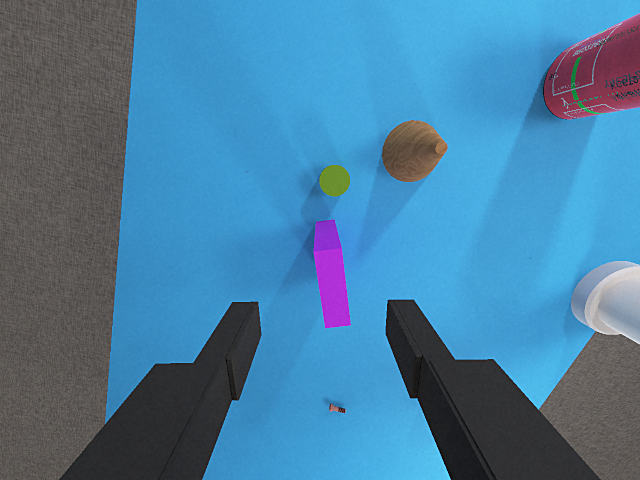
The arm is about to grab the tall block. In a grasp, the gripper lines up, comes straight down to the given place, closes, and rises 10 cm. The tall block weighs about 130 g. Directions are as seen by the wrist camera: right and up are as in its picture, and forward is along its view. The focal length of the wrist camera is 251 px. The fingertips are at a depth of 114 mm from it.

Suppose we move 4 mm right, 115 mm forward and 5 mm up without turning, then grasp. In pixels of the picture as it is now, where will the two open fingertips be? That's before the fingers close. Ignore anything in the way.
(295, 273) and (357, 272)

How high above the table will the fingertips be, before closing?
68 mm

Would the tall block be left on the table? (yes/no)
no
